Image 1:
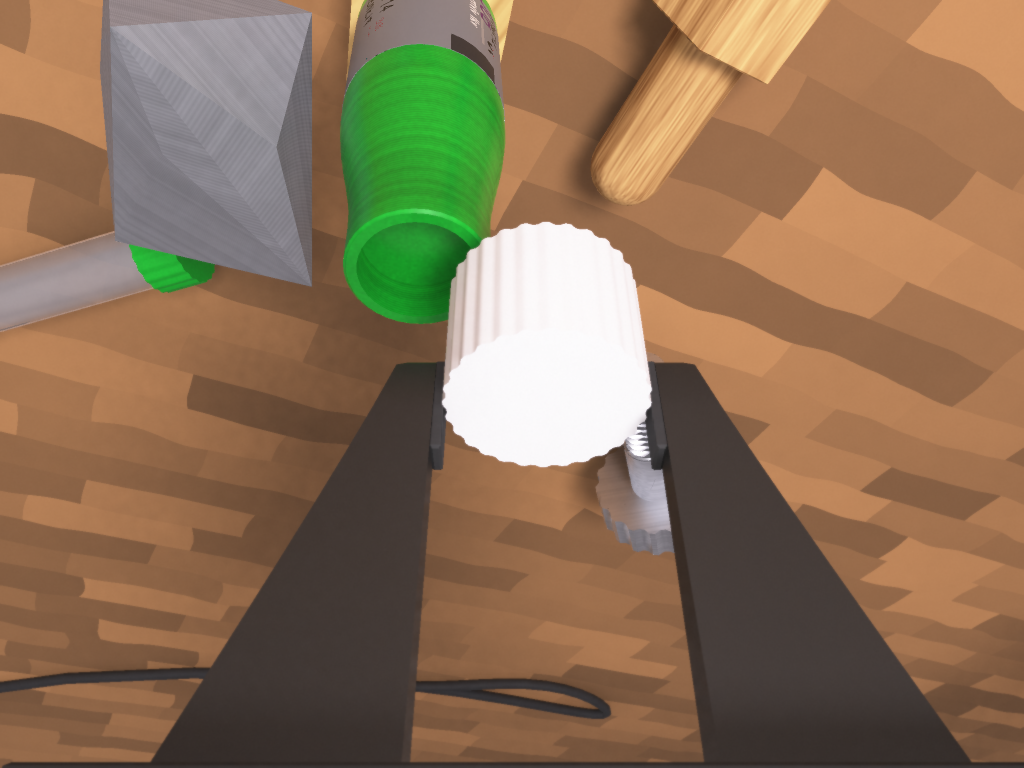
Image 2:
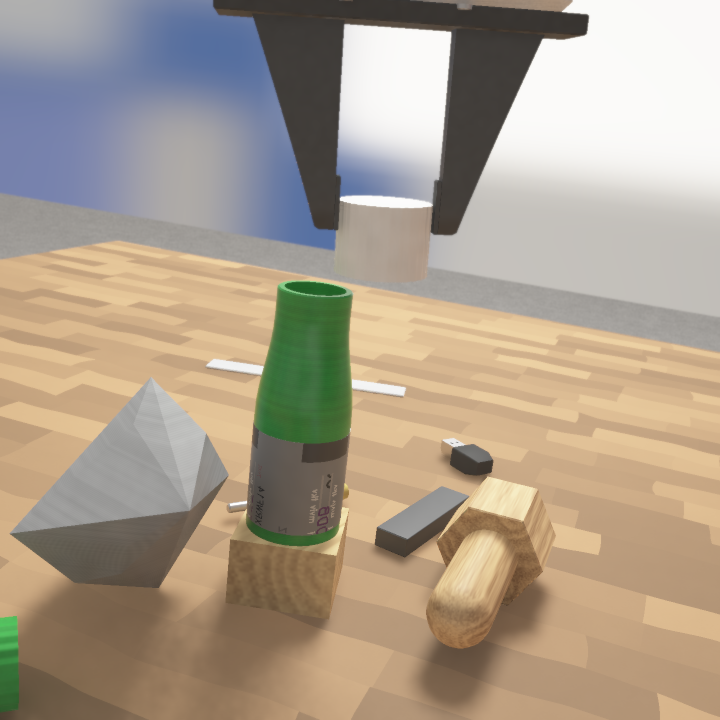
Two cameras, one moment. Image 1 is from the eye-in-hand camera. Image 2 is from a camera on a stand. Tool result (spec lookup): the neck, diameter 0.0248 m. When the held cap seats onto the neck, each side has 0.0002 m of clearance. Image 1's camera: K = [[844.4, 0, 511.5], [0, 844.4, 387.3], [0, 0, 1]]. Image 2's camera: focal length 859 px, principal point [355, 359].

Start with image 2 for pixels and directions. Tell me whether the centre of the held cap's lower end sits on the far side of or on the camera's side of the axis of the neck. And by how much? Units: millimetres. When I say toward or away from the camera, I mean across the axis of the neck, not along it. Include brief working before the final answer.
Image 2: leading end at [380, 273], neck at [315, 288]
Image 1: leading end at [542, 297], neck at [417, 271]
Let g be the gap along the axis, d the offset away from image 2's camera, and s the offset to the right in image 2
s ≈ 20.4 mm
In image 2 it looks 7.1 mm out along the axis: 0.98 g + 0.2 d - 0.01 s = 7.1
In image 1 it looks 3.0 mm out along the axis: 0.64 g - 0.77 d - 0.01 s = 3.0
Solving: g = 7.1 mm, d = 1.7 mm
So: far side, 1.7 mm
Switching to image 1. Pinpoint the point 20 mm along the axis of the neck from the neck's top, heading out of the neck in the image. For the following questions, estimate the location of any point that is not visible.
[414, 357]
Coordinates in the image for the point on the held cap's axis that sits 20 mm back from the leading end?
[546, 388]
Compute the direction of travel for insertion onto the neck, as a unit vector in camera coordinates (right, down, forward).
[-0.05, -0.74, 0.67]
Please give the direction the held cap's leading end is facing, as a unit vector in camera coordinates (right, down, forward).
[0.00, -0.74, 0.67]
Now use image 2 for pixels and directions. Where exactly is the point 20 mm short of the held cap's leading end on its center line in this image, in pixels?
[384, 211]
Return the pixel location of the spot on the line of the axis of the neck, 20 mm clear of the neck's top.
[321, 227]
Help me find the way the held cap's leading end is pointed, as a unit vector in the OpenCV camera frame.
[-0.06, 0.96, 0.28]
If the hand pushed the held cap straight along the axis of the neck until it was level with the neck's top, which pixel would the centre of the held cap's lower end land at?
[377, 294]
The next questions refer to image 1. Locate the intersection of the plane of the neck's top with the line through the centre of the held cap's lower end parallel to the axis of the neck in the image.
[539, 269]
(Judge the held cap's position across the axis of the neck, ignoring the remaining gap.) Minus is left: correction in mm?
-20.4 mm
